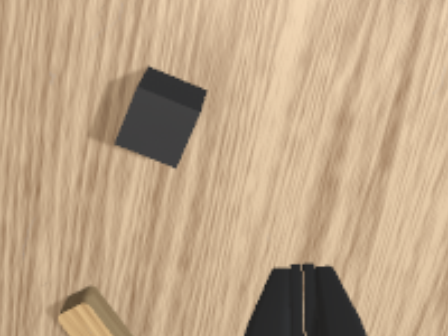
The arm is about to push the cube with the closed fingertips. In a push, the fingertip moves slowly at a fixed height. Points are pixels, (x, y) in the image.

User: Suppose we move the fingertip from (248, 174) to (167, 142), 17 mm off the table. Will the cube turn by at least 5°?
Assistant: Yes
